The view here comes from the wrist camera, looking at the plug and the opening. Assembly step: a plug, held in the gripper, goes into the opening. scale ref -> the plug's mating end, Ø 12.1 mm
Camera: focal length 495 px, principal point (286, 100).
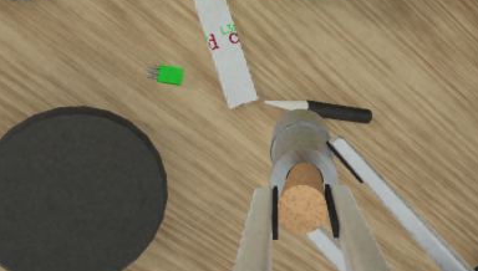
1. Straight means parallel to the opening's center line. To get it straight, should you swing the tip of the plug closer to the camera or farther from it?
closer

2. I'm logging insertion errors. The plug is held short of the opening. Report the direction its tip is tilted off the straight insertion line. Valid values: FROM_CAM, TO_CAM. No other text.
FROM_CAM

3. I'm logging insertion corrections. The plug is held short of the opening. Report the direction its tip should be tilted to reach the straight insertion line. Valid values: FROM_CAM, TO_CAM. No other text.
TO_CAM

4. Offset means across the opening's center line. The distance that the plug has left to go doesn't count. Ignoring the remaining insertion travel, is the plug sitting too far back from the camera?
No.

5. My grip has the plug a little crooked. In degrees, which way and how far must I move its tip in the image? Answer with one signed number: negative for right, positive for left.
2°

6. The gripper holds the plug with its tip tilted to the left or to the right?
The tip is tilted to the right.

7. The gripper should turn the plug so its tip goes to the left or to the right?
So the tip goes to the left.
